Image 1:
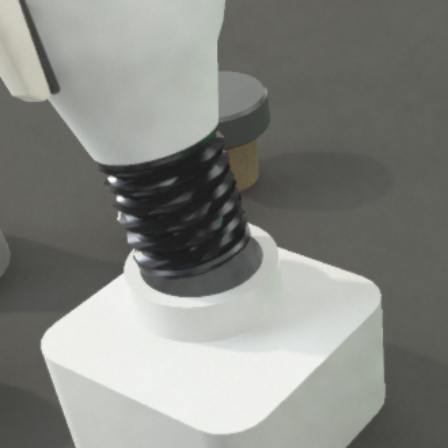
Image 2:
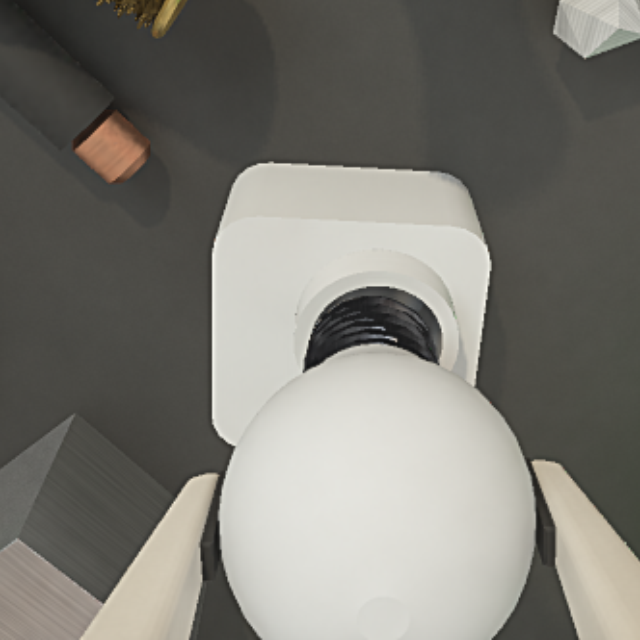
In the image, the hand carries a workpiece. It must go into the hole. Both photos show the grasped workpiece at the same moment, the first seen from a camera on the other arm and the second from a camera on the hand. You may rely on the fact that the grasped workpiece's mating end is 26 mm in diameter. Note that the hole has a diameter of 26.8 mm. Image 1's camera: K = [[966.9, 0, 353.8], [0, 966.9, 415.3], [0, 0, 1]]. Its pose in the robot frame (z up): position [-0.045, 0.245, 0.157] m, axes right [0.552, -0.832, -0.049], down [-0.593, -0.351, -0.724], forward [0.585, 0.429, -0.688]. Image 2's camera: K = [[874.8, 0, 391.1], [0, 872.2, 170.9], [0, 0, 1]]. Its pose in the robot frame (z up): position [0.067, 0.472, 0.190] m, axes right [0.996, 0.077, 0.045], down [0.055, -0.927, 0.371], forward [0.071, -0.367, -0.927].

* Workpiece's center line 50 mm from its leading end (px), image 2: (377,496)
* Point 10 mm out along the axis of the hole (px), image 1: (194,220)
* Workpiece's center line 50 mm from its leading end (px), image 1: (111,10)
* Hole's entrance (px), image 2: (376,343)
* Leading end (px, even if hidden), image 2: (370,353)
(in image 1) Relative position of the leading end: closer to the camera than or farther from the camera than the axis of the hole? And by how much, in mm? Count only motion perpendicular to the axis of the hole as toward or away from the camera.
Closer, 1.0 mm
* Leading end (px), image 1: (195,249)
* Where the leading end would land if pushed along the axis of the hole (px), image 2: (370,344)
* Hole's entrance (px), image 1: (201,260)
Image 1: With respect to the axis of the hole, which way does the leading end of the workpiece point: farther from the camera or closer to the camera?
Closer
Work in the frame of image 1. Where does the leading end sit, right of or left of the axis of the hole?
Left
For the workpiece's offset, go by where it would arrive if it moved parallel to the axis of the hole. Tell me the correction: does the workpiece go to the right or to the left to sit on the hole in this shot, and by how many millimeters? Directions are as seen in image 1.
To the right, 0.9 millimeters
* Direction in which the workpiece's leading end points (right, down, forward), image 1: [0.20, 0.77, 0.61]
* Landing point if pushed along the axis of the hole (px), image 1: (197,263)
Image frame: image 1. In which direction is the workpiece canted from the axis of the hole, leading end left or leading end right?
Right
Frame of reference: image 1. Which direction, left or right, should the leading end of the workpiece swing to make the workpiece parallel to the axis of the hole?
Left
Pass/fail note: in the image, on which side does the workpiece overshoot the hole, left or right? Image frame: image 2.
Left
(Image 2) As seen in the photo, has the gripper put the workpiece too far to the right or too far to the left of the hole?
It has put it too far to the left.
